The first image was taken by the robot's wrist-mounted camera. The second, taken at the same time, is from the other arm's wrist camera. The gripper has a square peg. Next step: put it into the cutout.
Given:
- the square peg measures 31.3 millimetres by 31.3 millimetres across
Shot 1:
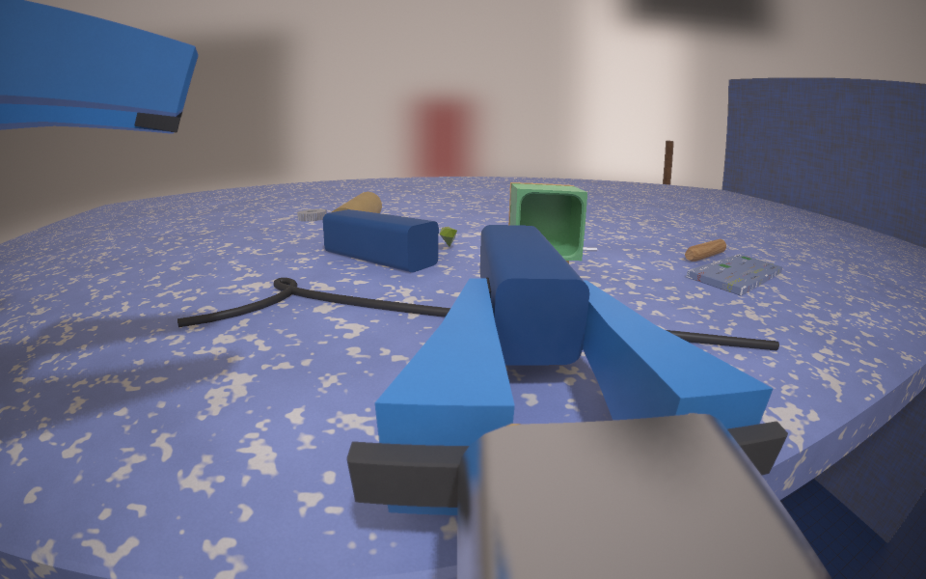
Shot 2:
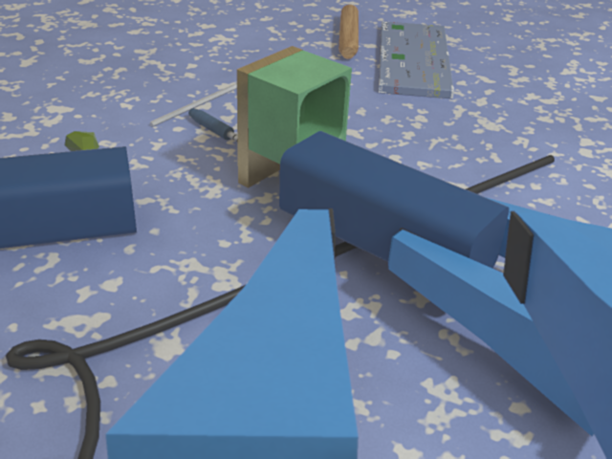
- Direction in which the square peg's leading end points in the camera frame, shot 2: [-0.78, -0.39, 0.49]
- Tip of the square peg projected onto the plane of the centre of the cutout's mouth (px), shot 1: [508, 251]
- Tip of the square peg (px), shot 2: [302, 170]
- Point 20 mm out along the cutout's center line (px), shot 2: [358, 133]
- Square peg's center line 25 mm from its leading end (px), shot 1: [515, 267]
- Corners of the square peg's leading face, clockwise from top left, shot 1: [481, 224], [540, 226], [536, 282], [479, 281]
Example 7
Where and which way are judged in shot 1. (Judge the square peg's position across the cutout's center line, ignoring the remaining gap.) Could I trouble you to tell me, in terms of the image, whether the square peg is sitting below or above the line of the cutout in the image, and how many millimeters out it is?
Below, 14.5 mm
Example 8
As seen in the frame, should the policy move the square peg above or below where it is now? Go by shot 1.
Above
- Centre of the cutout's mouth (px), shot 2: [323, 119]
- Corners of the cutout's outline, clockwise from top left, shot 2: [301, 97], [348, 74], [343, 138], [298, 164]
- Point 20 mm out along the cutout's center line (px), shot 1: [558, 233]
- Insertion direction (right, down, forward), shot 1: [0.01, -0.33, 0.94]
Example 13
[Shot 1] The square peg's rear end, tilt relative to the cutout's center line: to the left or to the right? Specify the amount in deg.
1 degree right
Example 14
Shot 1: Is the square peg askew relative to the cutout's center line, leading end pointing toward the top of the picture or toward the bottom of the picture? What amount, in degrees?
0 degrees
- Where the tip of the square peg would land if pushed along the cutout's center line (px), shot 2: [291, 165]
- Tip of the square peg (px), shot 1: [509, 254]
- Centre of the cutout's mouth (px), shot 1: [550, 225]
